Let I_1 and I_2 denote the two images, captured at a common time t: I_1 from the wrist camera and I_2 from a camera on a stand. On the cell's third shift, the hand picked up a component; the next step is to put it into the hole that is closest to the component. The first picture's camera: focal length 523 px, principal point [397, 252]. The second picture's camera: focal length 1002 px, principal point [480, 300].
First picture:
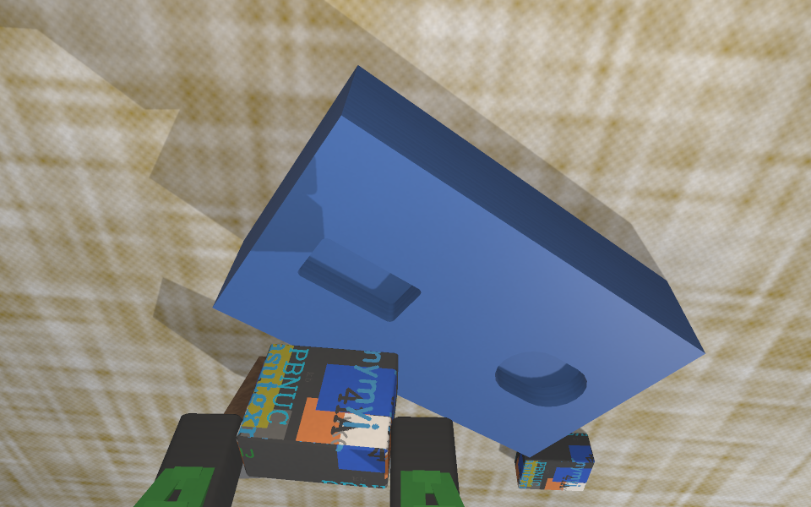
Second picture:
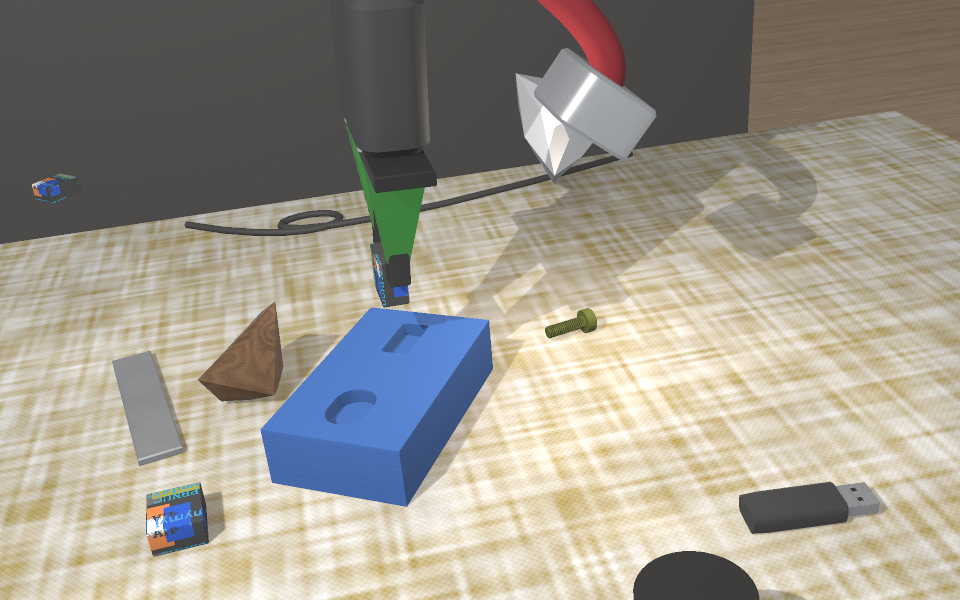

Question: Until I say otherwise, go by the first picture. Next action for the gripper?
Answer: Tilt the component's back end 2 deg right, pivoting on its leading end. Twist it 34 deg clockwise, as seen from its back end. Move the component 1.9 mm right and 3.4 mm towards the camera. Then push it straight in.
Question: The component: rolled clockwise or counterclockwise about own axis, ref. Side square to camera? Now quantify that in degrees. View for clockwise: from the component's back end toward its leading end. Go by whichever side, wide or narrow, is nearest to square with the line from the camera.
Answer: counterclockwise, 12 deg
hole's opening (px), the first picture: [359, 282]
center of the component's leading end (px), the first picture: [335, 367]
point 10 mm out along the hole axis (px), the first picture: [354, 315]
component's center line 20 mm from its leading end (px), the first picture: [313, 464]
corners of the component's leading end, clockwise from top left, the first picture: [270, 342], [398, 351], [397, 391], [278, 382]
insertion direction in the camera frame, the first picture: [0.05, -0.62, 0.78]
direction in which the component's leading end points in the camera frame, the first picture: [0.09, -0.60, 0.80]
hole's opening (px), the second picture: [405, 338]
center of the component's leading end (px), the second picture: [391, 294]
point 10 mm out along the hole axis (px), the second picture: [402, 318]
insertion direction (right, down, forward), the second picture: [0.08, 0.88, 0.47]
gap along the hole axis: 21.1 mm
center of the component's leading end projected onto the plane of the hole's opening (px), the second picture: [397, 337]
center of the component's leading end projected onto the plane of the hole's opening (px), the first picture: [349, 292]
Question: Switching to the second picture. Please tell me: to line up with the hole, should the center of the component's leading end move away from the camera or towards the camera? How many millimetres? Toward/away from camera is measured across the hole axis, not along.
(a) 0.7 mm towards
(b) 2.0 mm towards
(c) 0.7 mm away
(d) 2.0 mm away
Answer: b
